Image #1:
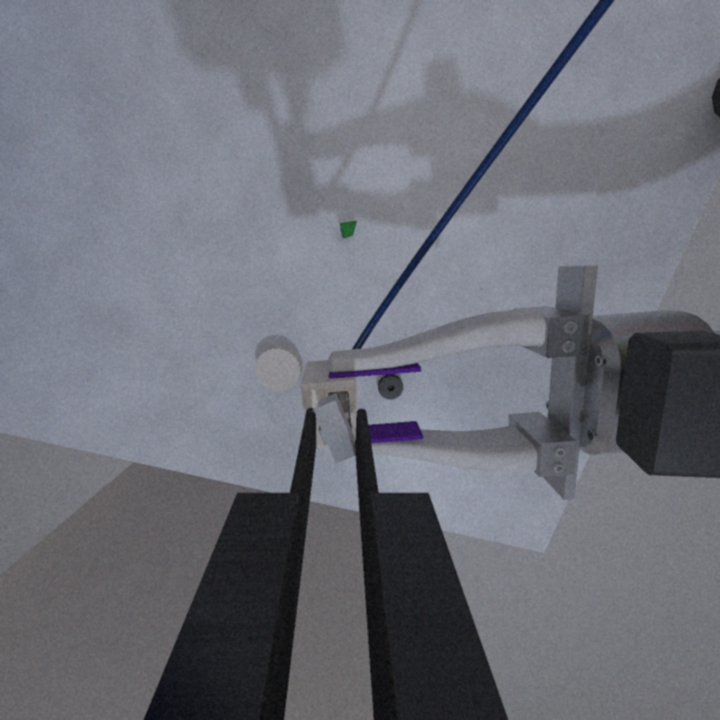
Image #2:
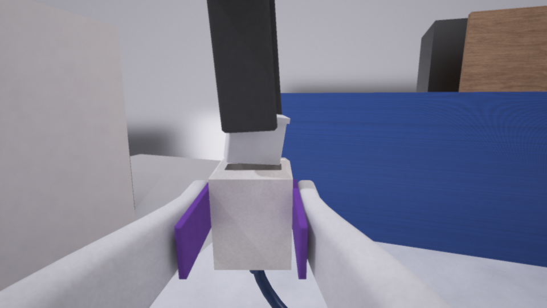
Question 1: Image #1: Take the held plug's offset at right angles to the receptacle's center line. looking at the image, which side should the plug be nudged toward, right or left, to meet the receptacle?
right

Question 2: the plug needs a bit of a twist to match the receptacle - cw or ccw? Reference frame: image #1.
cw

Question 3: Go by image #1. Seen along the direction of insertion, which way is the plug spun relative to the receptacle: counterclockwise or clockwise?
It's spun counterclockwise.

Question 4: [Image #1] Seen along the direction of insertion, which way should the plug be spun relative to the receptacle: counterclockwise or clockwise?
It should be spun clockwise.

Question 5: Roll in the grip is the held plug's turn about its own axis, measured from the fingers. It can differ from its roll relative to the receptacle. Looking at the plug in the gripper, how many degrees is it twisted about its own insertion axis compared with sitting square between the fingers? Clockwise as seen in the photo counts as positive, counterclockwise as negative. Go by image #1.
-23°

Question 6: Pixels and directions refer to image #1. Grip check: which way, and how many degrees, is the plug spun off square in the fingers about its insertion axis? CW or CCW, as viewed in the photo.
CCW 23°

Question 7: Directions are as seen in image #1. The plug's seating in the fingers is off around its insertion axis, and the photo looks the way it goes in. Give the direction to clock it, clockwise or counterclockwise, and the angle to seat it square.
clockwise, 23°

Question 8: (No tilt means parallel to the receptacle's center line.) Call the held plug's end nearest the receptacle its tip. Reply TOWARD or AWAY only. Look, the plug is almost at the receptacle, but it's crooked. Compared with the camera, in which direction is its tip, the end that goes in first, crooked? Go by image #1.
AWAY

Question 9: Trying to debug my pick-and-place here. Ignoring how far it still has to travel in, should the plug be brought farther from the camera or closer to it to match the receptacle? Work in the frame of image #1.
Closer

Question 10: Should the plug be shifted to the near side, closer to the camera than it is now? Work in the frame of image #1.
Yes
